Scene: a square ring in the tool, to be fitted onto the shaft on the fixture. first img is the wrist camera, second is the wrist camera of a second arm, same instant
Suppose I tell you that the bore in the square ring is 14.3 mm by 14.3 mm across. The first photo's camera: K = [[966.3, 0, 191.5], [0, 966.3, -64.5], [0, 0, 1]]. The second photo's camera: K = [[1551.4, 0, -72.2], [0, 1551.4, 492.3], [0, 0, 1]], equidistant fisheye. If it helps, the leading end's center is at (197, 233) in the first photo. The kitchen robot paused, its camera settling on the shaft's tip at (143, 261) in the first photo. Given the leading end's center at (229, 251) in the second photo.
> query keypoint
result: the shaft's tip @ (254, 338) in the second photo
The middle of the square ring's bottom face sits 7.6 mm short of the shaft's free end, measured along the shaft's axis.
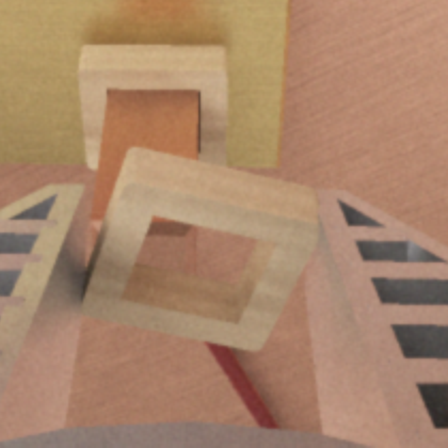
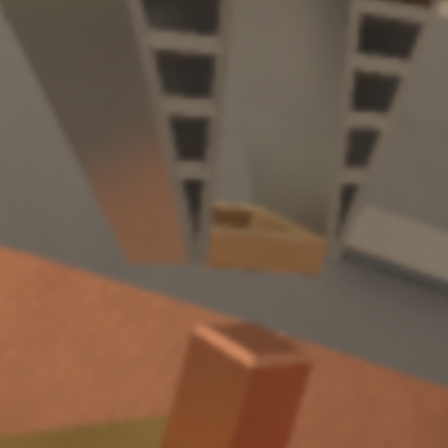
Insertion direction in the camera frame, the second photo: [-0.18, 0.87, 0.46]
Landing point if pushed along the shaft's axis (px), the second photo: (217, 294)
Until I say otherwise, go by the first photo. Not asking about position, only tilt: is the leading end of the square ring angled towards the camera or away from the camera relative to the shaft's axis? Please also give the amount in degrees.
5 degrees away
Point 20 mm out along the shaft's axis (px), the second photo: (288, 217)
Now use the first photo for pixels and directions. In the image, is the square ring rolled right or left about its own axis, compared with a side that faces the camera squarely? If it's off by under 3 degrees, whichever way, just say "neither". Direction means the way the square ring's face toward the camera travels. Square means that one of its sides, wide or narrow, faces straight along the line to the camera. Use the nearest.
Right
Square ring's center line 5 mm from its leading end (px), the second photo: (234, 222)
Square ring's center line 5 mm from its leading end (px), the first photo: (197, 266)
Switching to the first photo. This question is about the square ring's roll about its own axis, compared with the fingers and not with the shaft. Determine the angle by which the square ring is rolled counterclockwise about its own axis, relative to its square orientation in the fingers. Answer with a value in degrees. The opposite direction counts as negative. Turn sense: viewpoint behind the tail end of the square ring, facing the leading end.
-16
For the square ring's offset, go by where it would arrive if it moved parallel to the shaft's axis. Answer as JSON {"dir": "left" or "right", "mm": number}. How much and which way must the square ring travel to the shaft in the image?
{"dir": "left", "mm": 6.6}
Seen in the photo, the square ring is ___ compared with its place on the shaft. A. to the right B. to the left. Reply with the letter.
A
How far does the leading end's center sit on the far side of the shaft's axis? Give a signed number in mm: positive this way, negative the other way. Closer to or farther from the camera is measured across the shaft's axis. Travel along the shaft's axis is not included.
-16.8
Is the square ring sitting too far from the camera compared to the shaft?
No
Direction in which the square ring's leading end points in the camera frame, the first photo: [0.02, -0.51, 0.86]
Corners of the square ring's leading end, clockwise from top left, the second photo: (138, 228), (255, 238), (322, 276), (199, 267)
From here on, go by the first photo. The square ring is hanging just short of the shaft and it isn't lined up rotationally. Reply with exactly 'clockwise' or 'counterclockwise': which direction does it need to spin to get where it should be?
counterclockwise
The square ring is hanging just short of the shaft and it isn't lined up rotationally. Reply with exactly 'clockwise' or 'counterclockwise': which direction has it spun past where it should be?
clockwise
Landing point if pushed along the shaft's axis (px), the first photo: (199, 182)
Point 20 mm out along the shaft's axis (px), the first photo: (132, 407)
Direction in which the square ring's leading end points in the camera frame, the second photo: [-0.13, 0.91, 0.39]
